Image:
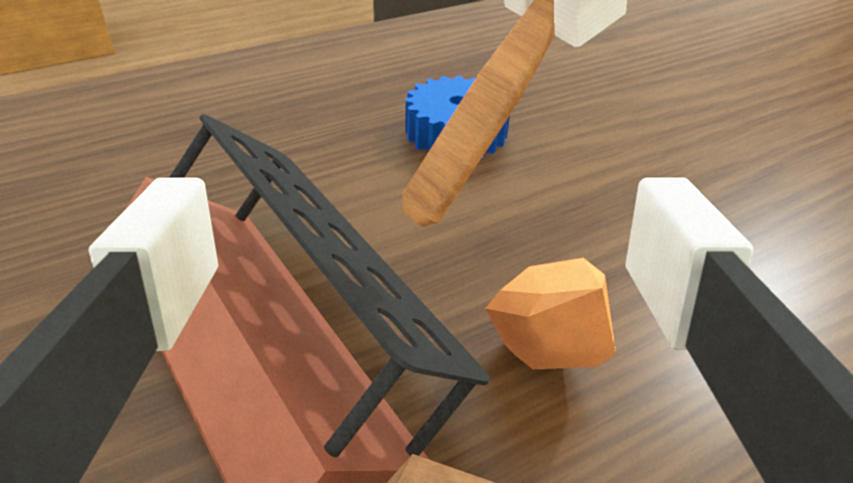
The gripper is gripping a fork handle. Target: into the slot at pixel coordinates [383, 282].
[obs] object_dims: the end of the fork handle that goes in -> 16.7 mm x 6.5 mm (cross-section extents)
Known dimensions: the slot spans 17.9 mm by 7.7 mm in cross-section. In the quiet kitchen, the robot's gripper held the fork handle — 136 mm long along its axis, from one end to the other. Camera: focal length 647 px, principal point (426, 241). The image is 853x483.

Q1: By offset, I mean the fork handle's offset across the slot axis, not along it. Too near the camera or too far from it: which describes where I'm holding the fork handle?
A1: Too near the camera.
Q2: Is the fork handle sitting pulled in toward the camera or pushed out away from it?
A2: Pulled in toward the camera, 5.9 mm.
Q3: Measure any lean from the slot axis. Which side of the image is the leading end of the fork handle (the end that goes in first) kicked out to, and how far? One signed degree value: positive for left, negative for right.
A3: -3°
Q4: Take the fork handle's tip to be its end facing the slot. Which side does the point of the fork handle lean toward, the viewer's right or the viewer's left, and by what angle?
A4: The viewer's right, 3°
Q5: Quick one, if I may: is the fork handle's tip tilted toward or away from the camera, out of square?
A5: Away
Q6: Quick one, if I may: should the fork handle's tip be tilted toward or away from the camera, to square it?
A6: Toward
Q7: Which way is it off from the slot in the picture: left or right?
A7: Left
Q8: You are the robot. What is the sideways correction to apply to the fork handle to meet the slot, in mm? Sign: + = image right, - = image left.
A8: +4.8 mm
